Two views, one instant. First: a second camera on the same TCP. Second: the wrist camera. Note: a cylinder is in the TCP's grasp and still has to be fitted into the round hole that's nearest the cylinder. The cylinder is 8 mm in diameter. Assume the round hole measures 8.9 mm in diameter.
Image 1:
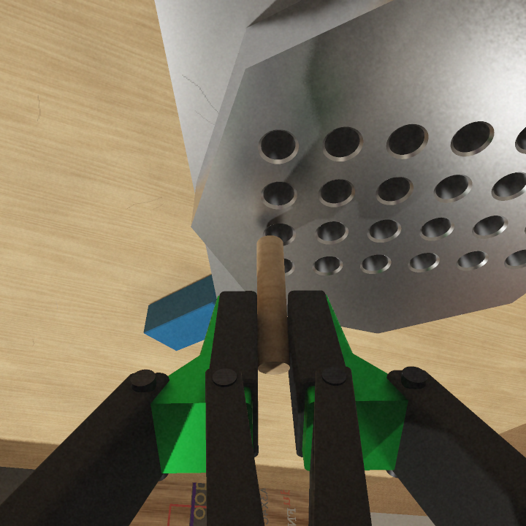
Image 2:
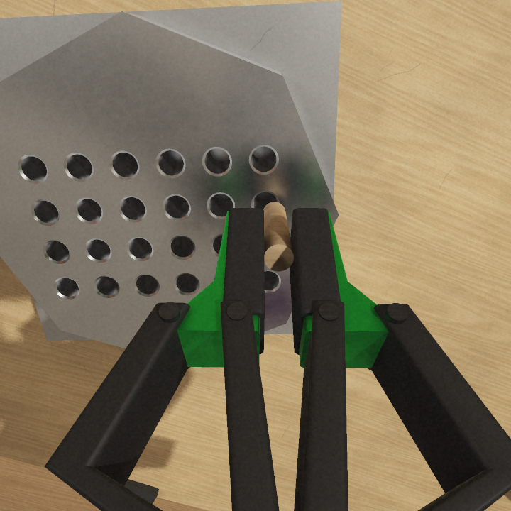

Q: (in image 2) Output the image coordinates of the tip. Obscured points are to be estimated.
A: (274, 212)

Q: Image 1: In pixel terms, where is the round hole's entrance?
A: (279, 235)

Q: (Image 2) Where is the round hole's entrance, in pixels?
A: (265, 204)

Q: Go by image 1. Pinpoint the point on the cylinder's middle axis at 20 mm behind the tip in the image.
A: (271, 300)

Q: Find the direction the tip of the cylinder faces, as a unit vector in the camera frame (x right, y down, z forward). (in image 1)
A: [-0.02, -0.80, 0.60]

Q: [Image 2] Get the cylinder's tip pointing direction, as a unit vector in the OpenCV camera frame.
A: [0.01, -0.40, 0.92]

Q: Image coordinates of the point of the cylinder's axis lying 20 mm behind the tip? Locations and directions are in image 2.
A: (276, 232)

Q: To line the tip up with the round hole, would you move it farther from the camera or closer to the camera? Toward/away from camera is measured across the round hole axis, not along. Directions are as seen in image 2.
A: Closer

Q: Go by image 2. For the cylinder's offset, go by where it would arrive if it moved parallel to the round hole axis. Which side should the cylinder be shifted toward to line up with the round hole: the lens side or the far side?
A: the lens side

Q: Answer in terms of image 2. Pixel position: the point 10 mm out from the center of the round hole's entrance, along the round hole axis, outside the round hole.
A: (265, 214)

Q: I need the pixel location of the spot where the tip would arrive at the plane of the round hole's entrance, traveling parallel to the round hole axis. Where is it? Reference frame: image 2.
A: (273, 207)

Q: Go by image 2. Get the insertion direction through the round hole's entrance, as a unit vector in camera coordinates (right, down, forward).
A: [0.01, -0.45, 0.89]

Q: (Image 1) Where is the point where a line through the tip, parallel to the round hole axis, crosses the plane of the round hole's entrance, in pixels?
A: (269, 232)

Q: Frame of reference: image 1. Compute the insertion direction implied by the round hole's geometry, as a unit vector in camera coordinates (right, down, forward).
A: [-0.02, -0.77, 0.64]

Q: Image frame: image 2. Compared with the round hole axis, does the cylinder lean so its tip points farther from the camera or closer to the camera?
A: Farther

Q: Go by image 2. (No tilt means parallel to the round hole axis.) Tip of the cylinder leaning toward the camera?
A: No

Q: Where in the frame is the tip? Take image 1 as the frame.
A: (269, 243)

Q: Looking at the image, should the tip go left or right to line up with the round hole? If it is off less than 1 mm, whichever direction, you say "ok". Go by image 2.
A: Left

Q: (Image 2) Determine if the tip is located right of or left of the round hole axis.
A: Right

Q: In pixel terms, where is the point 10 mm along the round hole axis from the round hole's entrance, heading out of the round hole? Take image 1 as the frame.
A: (280, 259)

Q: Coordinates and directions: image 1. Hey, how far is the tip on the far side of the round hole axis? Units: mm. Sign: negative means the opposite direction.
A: -2

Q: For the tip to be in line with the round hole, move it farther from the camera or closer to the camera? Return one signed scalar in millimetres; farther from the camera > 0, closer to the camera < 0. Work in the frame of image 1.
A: 2
